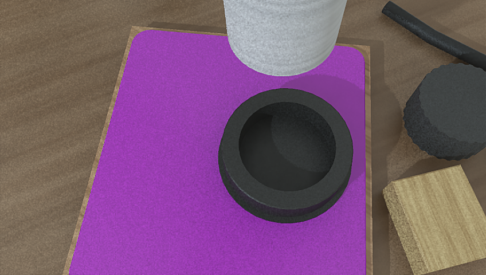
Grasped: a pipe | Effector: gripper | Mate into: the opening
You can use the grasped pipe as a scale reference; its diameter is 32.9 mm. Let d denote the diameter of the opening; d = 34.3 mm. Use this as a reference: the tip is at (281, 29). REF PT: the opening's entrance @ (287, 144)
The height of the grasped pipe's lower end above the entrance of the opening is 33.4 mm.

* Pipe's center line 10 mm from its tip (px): (283, 6)
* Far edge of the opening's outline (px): (293, 102)
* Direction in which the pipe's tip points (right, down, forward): [0.04, 0.41, 0.91]
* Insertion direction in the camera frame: [0.01, 0.41, 0.91]
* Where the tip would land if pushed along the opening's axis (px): (275, 87)
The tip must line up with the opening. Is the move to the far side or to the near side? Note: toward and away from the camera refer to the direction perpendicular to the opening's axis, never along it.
Near side
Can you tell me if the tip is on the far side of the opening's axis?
Yes
